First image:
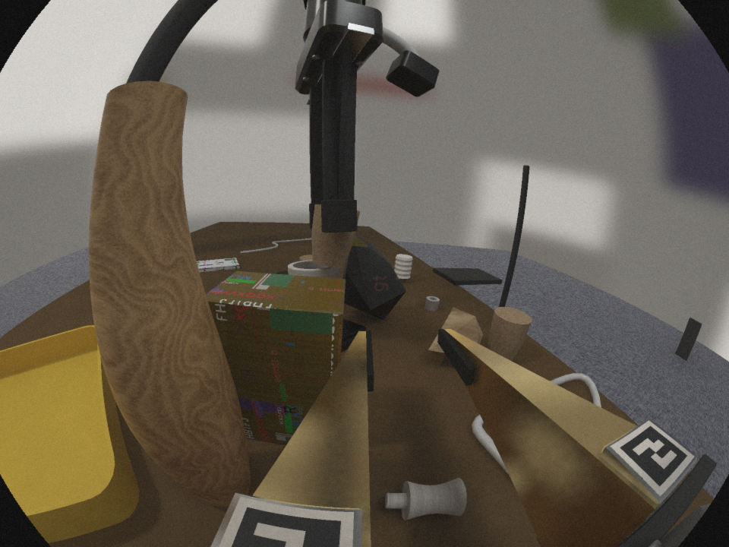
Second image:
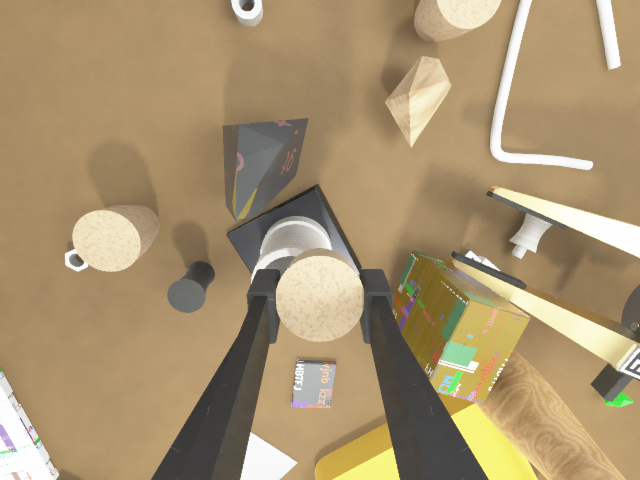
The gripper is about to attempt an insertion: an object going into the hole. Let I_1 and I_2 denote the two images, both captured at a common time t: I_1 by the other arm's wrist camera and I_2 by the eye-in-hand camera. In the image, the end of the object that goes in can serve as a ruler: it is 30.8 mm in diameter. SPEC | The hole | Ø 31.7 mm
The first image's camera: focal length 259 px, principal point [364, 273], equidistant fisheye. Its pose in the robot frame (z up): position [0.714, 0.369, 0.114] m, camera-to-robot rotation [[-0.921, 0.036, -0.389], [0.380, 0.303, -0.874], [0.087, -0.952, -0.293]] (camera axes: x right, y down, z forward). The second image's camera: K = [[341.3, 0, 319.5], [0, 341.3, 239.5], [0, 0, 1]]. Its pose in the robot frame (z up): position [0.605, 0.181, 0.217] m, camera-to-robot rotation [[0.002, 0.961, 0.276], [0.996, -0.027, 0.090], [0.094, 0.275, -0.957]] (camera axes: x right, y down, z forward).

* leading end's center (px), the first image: [328, 264]
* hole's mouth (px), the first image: [313, 264]
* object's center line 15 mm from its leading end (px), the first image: [331, 243]
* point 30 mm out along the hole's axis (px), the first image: [312, 225]
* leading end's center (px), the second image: [320, 271]
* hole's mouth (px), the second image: [291, 285]
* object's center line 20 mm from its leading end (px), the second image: [320, 283]
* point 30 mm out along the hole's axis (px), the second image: [285, 318]
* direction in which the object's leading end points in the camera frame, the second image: [0.00, -0.16, 0.99]
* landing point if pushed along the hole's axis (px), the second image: [319, 270]
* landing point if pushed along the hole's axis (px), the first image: [328, 267]
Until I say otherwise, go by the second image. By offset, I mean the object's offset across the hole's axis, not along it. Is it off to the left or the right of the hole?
right
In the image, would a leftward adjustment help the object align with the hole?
Yes
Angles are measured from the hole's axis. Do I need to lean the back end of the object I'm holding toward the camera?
No.
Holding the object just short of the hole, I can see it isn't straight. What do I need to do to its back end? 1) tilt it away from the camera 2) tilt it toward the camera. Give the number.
1
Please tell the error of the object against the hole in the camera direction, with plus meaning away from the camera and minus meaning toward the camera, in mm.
-9.7 mm
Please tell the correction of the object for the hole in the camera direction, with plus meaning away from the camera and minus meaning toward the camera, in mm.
+9.7 mm
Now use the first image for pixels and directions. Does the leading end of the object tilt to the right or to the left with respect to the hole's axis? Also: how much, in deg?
9° left
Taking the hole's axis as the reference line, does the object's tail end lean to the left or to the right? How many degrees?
9° right
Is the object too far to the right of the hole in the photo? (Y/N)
Y
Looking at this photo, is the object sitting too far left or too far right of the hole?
It's sitting too far right.
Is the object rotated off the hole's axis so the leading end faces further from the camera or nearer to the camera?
nearer
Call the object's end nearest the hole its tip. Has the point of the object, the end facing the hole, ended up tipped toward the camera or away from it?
Toward the camera
